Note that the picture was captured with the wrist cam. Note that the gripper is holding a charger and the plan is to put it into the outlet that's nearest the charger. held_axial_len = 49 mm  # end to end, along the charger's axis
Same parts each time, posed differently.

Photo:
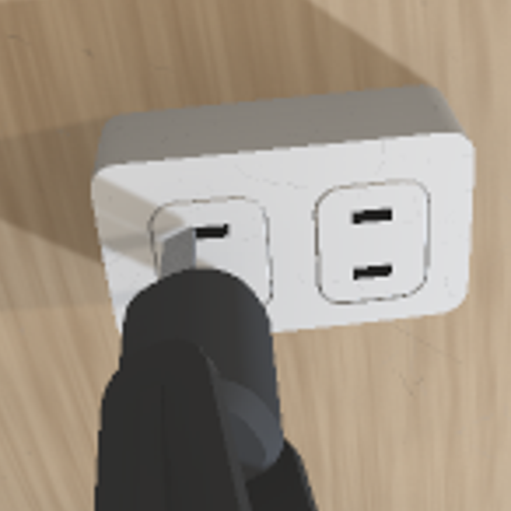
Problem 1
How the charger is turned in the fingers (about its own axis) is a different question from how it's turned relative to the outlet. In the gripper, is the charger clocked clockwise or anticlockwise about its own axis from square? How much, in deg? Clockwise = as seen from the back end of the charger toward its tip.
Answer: 0 degrees

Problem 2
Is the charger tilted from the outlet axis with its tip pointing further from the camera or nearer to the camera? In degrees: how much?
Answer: 0 degrees

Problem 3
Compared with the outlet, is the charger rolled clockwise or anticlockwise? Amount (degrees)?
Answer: Anticlockwise, 24 degrees

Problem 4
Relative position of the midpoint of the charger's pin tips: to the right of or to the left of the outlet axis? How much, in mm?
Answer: Left, 2.9 mm

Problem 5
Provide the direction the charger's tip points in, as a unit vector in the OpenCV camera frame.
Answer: [-0.02, -0.44, 0.90]

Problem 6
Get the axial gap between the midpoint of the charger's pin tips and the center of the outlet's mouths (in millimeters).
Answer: 0.8 mm

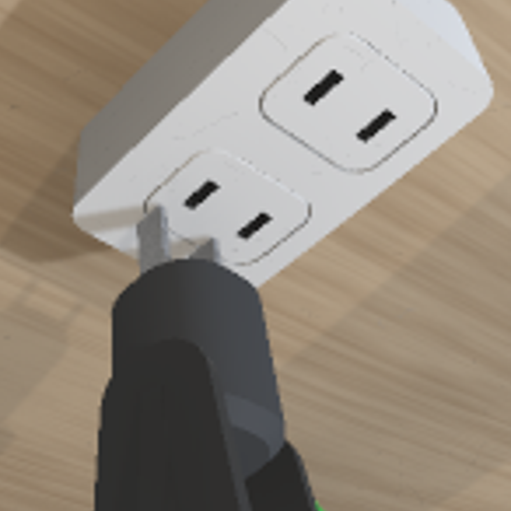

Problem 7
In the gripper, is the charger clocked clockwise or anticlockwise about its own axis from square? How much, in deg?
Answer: Anticlockwise, 18 degrees

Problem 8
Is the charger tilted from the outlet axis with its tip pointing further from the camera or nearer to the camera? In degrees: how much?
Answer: Further, 4 degrees

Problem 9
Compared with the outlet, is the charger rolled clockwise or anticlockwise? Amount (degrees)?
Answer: Clockwise, 3 degrees

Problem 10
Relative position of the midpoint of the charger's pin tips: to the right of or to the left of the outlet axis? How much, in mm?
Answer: Left, 9.2 mm

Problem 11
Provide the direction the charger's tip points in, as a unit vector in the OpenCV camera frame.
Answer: [-0.10, -0.58, 0.80]

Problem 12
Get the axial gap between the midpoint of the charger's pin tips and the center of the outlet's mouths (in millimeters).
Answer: 0.4 mm

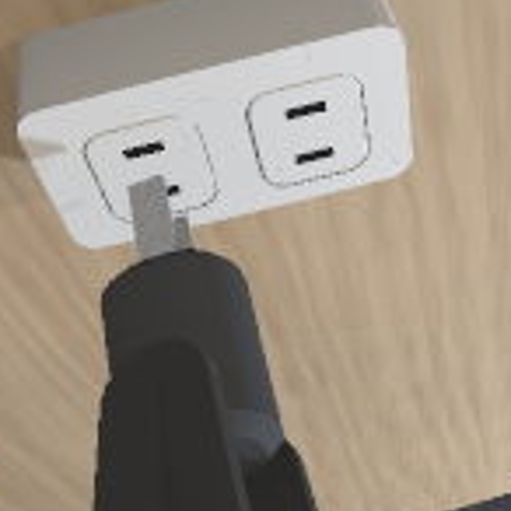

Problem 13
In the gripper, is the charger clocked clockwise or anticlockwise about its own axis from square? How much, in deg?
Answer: Clockwise, 10 degrees

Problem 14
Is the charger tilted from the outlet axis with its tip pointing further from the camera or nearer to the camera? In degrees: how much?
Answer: Nearer, 2 degrees

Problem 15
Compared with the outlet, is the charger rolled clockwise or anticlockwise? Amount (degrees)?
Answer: Anticlockwise, 6 degrees

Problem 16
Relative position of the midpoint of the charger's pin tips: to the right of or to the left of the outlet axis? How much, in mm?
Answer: Right, 0.4 mm

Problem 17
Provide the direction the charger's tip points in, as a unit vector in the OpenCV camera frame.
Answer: [-0.18, -0.73, 0.66]

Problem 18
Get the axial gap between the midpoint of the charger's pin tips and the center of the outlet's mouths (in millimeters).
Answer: 11.2 mm

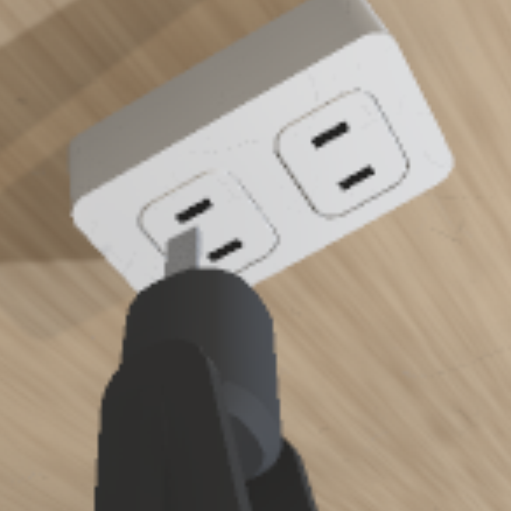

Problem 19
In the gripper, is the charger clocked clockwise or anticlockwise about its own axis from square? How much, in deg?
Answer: Anticlockwise, 1 degree

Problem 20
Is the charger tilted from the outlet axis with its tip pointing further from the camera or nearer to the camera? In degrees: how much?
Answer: Further, 9 degrees

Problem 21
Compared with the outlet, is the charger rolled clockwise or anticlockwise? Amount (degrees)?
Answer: 0 degrees

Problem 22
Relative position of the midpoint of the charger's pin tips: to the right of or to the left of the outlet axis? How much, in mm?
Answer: Left, 2.8 mm

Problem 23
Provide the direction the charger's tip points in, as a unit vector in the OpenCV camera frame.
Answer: [0.00, -0.45, 0.89]

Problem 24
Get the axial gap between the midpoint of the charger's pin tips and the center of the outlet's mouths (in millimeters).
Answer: 11.6 mm

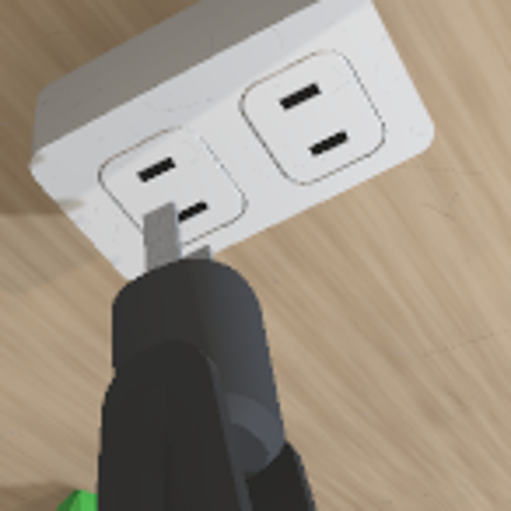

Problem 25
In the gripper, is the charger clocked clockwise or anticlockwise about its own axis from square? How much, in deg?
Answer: 0 degrees

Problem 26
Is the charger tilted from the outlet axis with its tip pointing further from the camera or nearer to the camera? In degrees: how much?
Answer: 0 degrees

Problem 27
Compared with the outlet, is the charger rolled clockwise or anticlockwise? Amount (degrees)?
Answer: 0 degrees

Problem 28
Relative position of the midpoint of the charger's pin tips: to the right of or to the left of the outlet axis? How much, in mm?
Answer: 0.0 mm

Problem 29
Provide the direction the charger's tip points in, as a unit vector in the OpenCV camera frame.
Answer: [-0.10, -0.58, 0.80]

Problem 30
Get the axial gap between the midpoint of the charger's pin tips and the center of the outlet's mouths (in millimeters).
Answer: 11.4 mm
